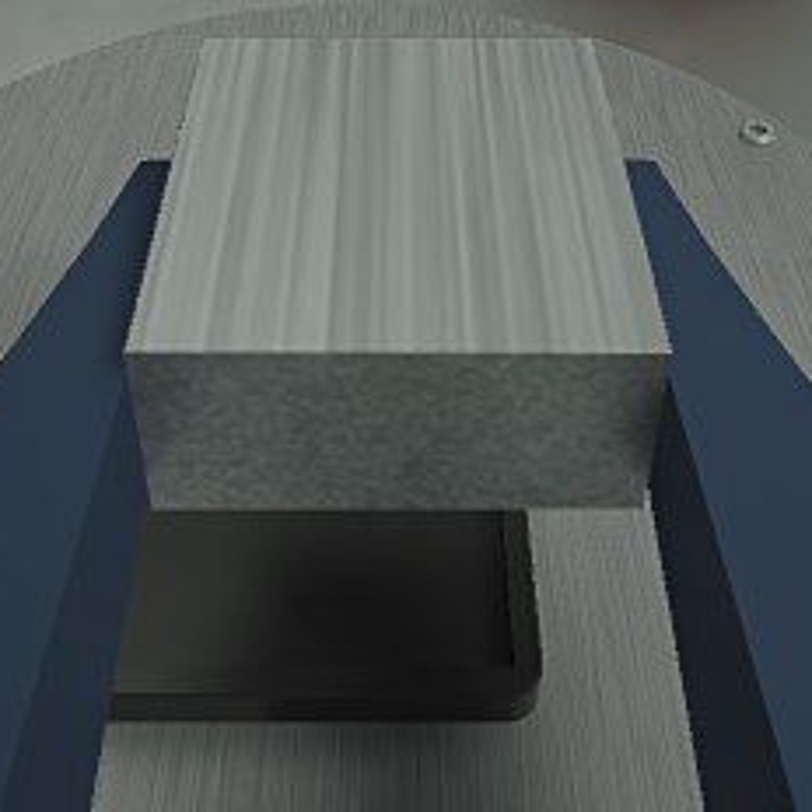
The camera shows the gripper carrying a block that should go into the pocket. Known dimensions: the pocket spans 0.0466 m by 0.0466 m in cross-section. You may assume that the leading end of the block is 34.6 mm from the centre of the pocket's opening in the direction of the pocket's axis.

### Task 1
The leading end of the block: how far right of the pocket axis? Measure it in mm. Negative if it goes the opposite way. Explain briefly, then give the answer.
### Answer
Lower end at (397, 318), pocket at (316, 475)
Gap along the axis ≈ 34.6 mm
Pushed straight in, it lands at (397, 512)
Its miss has a component of 80.3 px right
Scale that way ≈ 7.97 px/mm
Offset = 80.3 / 7.97 = 10.1 mm
Answer: 10.1
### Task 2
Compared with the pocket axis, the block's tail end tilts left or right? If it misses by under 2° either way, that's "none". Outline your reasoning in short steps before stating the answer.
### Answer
Lower end at (397, 318)
20 mm back along its center line: (397, 177)
If it were straight, that would be at (397, 177)
The difference has a component of 0.0 px right
At about 10.12 px/mm, that's 0.0 / 10.12 = 0.0 mm
Its tail end leans asin(0.0 / 20) = 0° that way
Answer: none
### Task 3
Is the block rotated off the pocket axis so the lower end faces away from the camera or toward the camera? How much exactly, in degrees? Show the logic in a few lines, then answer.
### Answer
If it were straight, the block would be seen about 42° from end-on
It's seen about 42° from end-on
Its tail end leans 42 - 42 = 0°
Answer: 0°
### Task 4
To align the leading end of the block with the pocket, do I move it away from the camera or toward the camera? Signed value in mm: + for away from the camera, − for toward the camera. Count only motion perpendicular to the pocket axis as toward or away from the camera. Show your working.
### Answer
Lower end at (397, 318), pocket at (316, 475)
Gap along the axis ≈ 34.6 mm
Pushed straight in, it lands at (397, 512)
Its miss has a component of 40.5 px toward the camera
Scale that way ≈ 7.25 px/mm
Offset = 40.5 / 7.25 = 5.6 mm
Answer: 5.6
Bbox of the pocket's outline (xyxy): [91, 331, 514, 665]
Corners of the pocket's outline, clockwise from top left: (165, 331), (486, 331), (514, 665), (91, 665)
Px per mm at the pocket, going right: 7.9
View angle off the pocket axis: 35°
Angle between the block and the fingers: 90°
